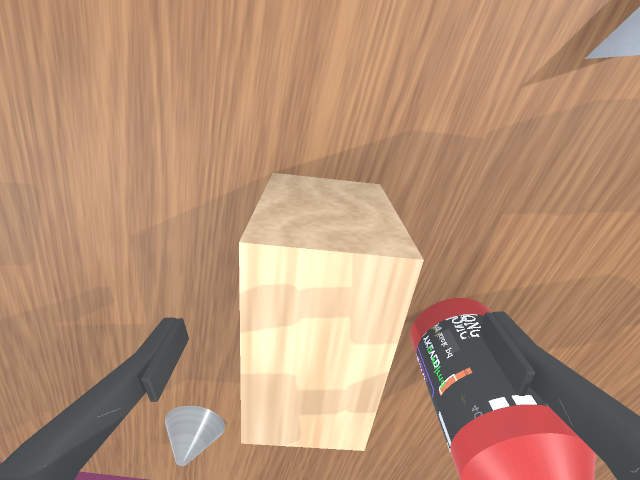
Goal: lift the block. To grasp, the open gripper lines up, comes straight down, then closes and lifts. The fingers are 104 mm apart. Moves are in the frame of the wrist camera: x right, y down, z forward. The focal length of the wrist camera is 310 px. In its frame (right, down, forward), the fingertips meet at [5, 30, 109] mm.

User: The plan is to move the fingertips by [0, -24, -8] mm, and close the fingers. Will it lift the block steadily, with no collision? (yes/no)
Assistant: yes

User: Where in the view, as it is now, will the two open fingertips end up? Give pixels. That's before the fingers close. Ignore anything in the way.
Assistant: [175, 263] and [494, 257]

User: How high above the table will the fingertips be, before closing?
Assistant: 65 mm
